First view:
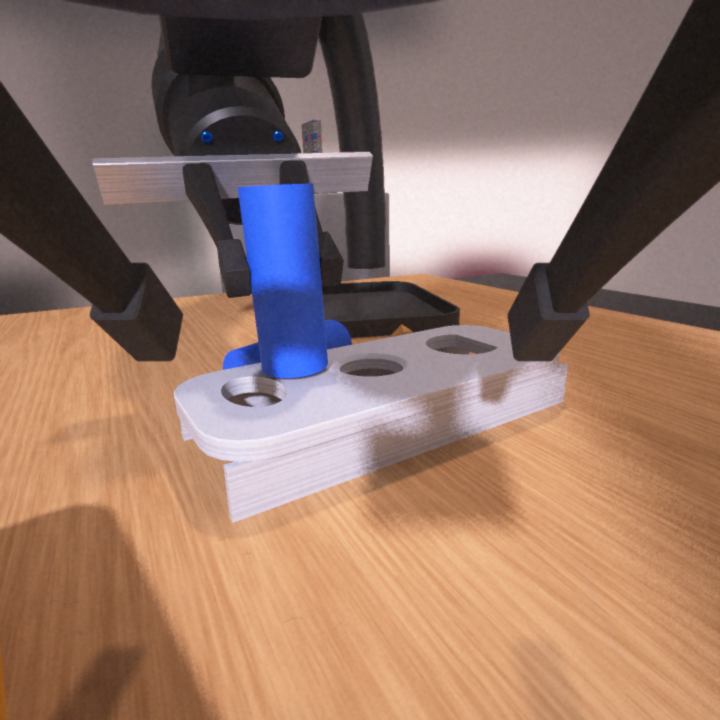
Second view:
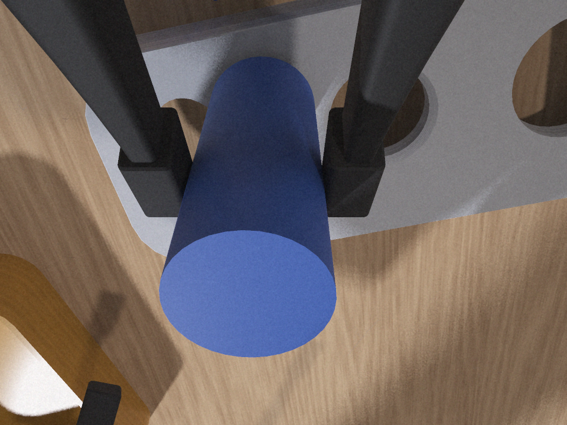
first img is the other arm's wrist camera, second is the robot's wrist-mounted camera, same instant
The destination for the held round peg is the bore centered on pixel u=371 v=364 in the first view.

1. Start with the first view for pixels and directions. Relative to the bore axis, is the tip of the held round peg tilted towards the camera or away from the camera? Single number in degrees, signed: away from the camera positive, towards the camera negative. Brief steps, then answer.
If it were straight, the held round peg would be seen about 71° from end-on
It's seen about 70° from end-on
Its rear end leans 71 - 70 = 1° towards the camera, so its tip points away from the camera
Final answer: 1

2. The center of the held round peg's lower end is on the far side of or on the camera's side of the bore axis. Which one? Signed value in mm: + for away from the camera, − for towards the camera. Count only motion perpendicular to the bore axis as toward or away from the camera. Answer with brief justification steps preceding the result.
The first view: tip at (295, 365), bore at (371, 364)
The second view: tip at (262, 107), bore at (380, 117)
Let g be the gap along the axis, d the offset away from the first view's camera, and s the offset to the right in the first view
s ≈ -33.3 mm
In the first view it looks -0.2 mm out along the axis: 0.95 g + 0.32 d + 0.03 s = -0.2
In the second view it looks -16.3 mm out along the axis: 0.46 g - 0.63 d + 0.63 s = -16.3
Solving: g = 2.7 mm, d = -5.5 mm
Final answer: -5.5

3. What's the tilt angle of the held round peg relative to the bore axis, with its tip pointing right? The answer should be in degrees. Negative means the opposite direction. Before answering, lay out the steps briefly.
Tip at (295, 365)
50 mm back along its center line: (282, 247)
If it were straight, that would be at (287, 246)
The difference has a component of 4.4 px left
At about 2.54 px/mm, that's 4.4 / 2.54 = 1.7 mm
Its rear end leans asin(1.7 / 50) = 2° that way, so its tip points right
Final answer: 2

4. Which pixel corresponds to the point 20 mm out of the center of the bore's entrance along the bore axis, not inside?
(370, 320)

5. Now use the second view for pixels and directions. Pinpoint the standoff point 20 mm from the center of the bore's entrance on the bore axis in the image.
(396, 150)

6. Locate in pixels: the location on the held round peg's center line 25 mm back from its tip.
(259, 152)

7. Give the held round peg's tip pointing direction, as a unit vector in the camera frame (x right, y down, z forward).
[0.00, -0.59, 0.81]

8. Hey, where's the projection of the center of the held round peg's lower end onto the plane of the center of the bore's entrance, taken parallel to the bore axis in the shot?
(262, 103)

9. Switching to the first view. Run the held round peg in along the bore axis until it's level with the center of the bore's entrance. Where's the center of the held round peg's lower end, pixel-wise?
(295, 371)
